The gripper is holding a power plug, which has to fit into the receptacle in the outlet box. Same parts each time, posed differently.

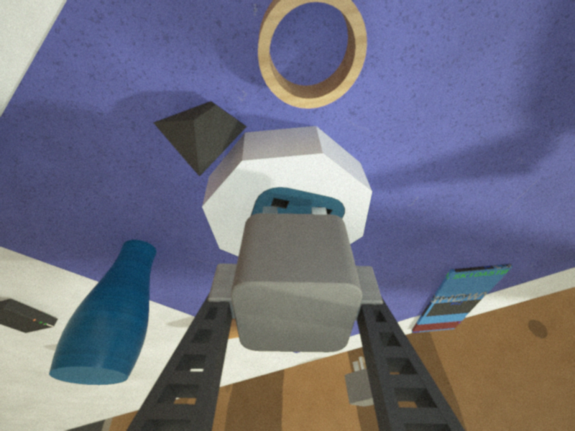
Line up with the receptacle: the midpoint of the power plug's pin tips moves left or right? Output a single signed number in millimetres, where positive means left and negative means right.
-1.1
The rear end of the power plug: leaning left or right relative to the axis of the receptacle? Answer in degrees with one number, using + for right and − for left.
-3.0
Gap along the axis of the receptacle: 4.4 mm

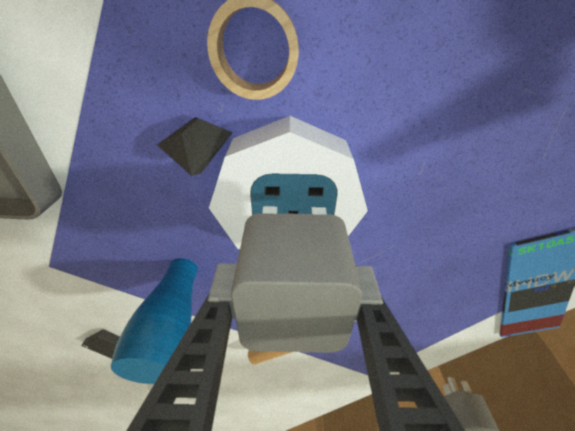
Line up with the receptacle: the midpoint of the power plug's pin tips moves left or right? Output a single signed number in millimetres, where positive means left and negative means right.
0.0
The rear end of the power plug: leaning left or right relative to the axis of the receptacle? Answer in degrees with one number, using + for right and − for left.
0.0
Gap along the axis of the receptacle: 15.6 mm
